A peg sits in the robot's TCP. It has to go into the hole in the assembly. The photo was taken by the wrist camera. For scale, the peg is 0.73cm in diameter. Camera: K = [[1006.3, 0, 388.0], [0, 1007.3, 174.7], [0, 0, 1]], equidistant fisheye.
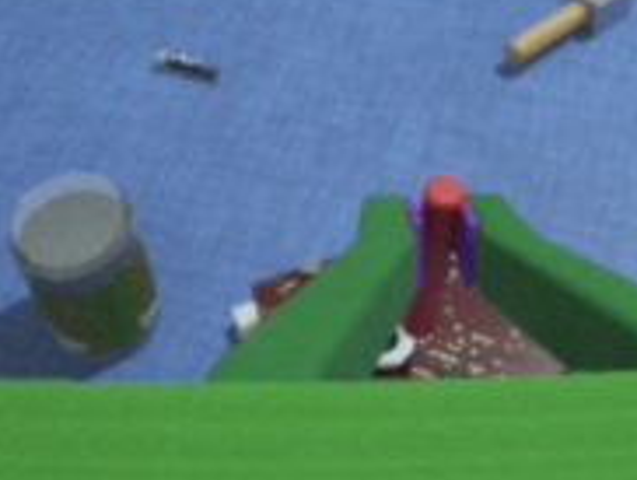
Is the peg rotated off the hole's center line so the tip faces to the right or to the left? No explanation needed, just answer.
left
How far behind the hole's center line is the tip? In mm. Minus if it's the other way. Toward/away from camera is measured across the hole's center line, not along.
-4.4
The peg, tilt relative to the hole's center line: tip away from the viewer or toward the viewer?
away
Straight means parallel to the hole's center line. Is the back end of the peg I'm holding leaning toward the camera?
Yes.
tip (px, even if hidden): (416, 325)
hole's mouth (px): (382, 338)
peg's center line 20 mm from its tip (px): (427, 276)
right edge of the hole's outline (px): (400, 339)
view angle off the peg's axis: 28.6°
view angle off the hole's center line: 29.4°
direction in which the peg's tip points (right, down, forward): [-0.08, 0.59, 0.80]
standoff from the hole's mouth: 14.0 mm
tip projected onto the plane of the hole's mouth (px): (414, 357)
